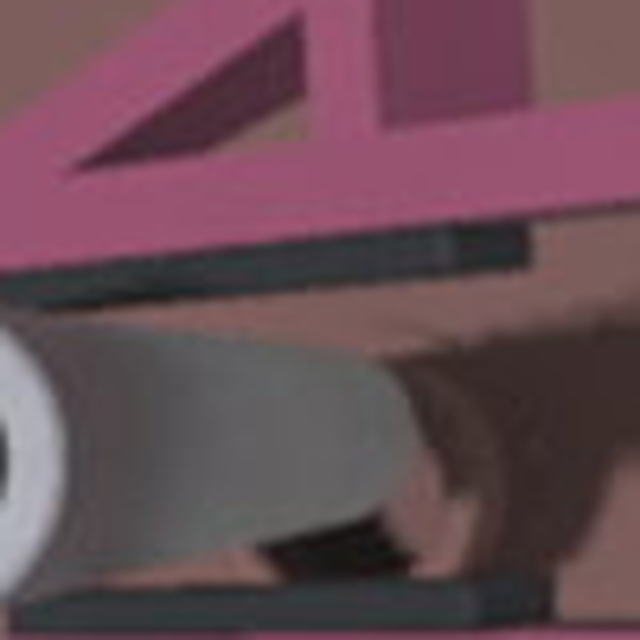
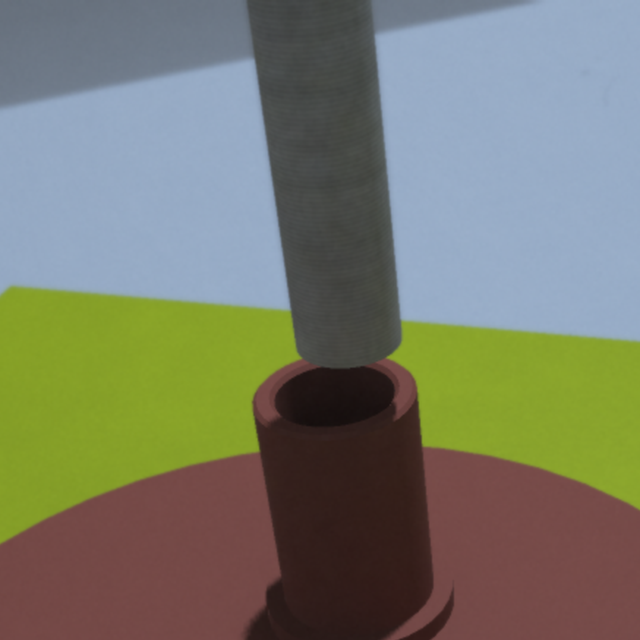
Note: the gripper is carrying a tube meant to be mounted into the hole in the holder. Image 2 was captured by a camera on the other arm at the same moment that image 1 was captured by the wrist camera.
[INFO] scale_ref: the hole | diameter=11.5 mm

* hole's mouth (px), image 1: [341, 495]
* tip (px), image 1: [328, 434]
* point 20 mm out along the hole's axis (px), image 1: [304, 502]
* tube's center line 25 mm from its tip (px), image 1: [278, 438]
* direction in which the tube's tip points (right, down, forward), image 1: [0.11, 0.08, 0.99]
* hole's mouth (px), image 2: [334, 391]
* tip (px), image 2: [349, 341]
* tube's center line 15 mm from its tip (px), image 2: [330, 182]
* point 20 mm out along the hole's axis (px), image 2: [308, 191]
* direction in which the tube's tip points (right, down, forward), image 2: [0.09, 0.78, 0.61]
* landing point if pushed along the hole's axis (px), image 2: [356, 404]
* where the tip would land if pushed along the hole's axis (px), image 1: [340, 434]
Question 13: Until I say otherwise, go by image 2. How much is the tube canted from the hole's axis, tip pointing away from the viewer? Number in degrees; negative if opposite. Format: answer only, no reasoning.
0.0
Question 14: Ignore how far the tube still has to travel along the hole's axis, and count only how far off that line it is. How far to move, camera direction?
2.9 mm away from the camera.
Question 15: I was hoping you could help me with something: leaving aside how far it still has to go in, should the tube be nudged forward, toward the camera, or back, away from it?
back
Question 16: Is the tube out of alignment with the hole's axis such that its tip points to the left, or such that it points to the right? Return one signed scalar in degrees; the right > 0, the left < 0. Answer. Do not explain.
0.0
